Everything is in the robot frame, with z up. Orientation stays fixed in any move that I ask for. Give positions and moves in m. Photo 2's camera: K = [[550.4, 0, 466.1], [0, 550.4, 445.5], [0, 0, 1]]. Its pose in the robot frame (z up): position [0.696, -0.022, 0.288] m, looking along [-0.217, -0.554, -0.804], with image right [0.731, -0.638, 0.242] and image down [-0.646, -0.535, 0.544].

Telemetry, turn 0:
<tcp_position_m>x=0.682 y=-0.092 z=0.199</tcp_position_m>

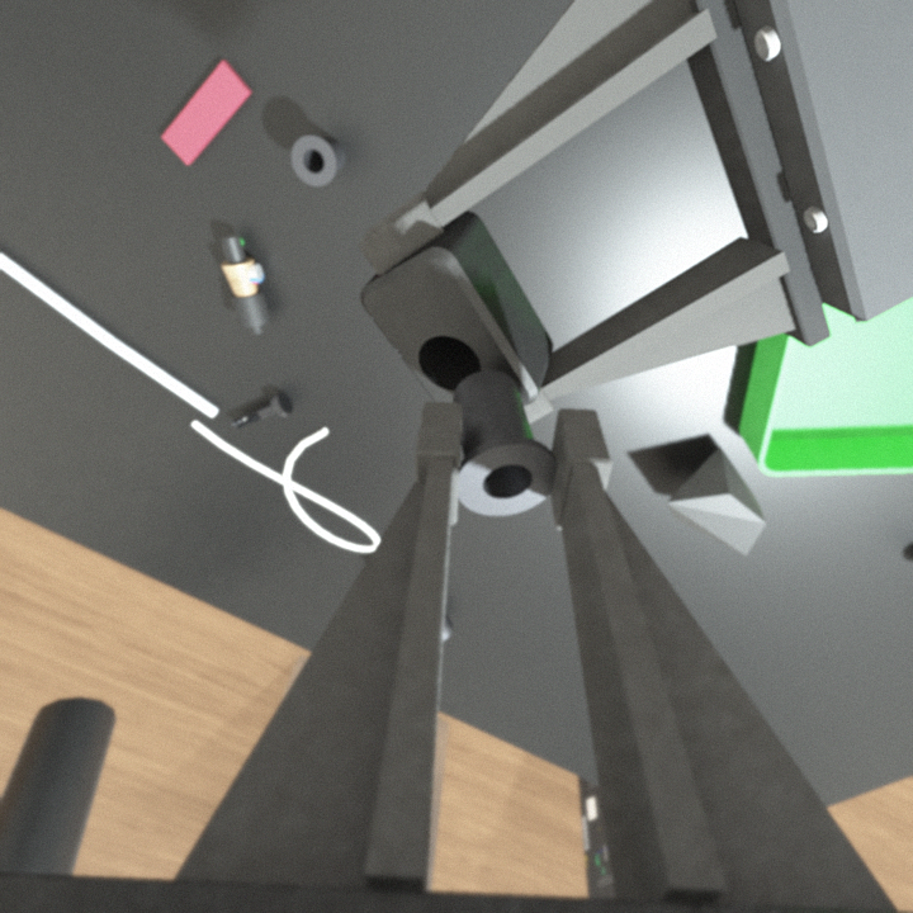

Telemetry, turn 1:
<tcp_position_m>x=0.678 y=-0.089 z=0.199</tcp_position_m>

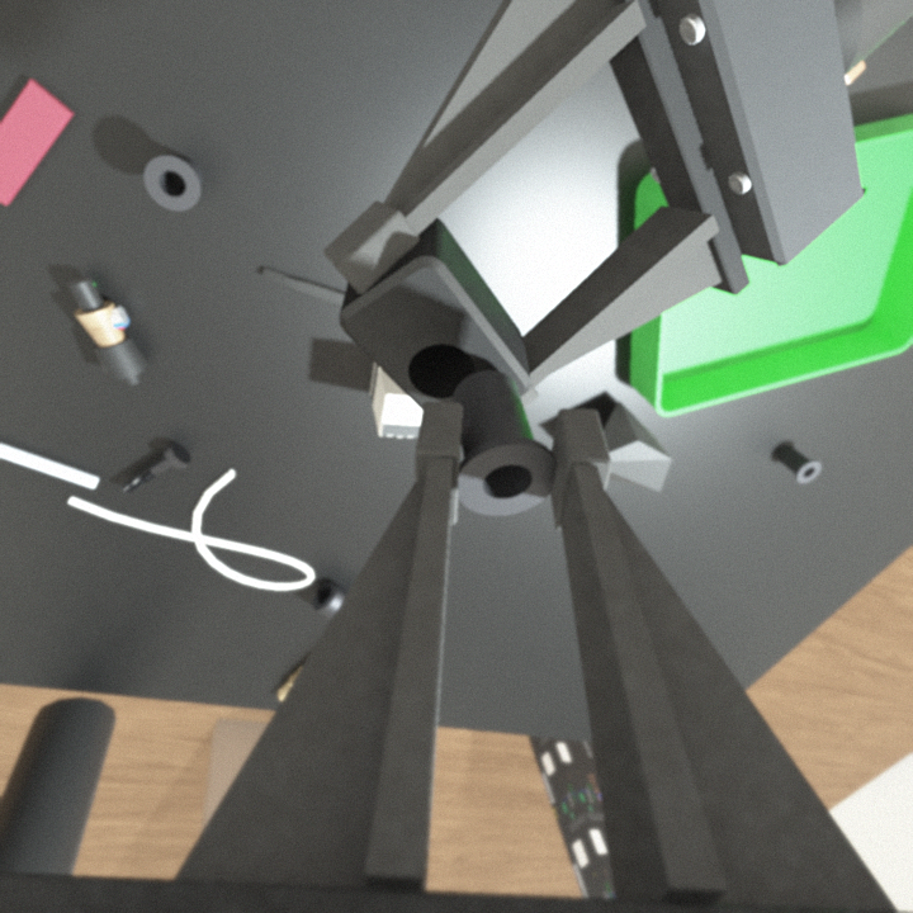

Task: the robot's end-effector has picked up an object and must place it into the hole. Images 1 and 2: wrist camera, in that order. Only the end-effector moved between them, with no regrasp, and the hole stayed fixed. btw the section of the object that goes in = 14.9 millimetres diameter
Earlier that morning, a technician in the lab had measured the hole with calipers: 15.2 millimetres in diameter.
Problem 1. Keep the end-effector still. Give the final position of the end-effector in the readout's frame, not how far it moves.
x=0.678 y=-0.089 z=0.199
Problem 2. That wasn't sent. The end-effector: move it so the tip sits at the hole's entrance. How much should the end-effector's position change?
x=-0.003 y=0.010 z=-0.005
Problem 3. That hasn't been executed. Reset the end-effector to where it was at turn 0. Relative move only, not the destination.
x=0.004 y=-0.003 z=0.000
